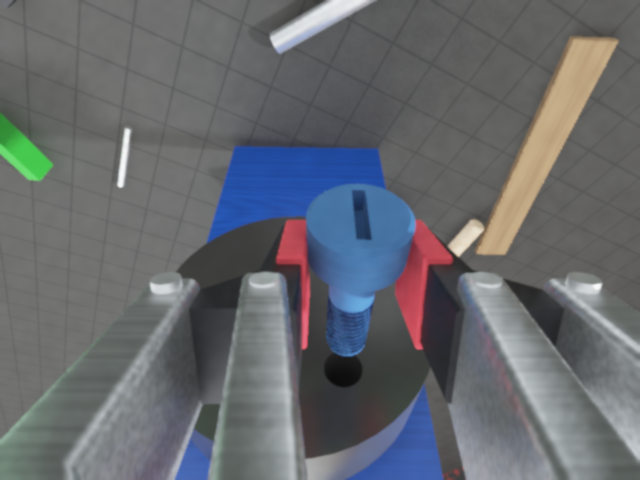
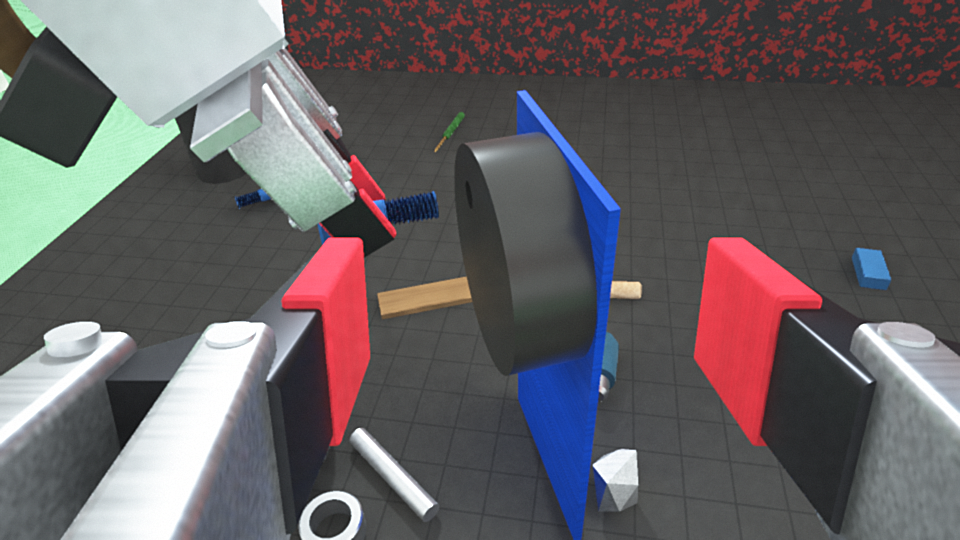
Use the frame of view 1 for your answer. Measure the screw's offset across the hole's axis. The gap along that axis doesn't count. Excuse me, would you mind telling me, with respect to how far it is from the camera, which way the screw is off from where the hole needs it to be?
Too far from the camera
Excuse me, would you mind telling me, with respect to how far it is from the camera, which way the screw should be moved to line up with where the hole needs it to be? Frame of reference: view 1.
Nearer the camera
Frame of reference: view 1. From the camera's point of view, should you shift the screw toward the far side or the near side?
The near side
